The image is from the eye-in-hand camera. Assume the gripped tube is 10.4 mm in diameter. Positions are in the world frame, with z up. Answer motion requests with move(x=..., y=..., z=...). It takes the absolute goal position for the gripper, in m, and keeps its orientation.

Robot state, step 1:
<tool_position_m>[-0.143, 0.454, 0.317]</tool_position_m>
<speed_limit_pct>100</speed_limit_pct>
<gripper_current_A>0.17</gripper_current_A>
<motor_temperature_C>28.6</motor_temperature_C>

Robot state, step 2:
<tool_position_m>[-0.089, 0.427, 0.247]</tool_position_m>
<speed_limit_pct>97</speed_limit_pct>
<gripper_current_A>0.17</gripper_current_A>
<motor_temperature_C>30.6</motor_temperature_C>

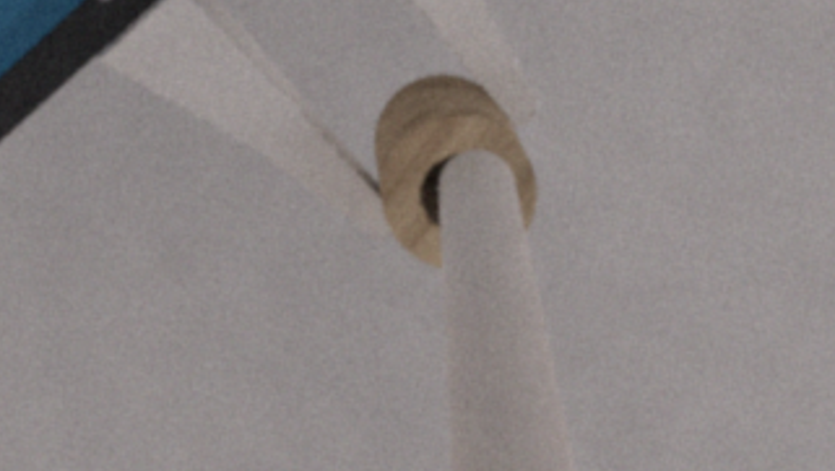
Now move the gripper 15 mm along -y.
move(x=-0.089, y=0.412, z=0.247)

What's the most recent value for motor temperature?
30.6 C

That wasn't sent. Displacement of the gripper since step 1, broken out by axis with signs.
[0.054, -0.027, -0.070]
